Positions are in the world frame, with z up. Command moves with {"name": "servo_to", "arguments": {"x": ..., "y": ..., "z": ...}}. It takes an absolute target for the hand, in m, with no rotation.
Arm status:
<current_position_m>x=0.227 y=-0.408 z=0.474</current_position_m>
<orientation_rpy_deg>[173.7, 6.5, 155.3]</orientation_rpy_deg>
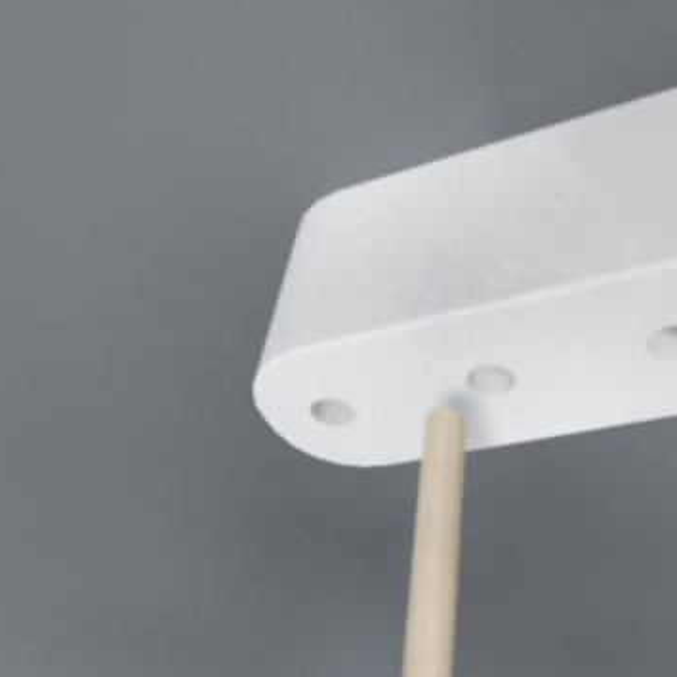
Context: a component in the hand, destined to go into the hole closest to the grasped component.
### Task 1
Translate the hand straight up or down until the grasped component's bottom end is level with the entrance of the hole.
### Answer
{"name": "servo_to", "arguments": {"x": 0.227, "y": -0.408, "z": 0.468}}
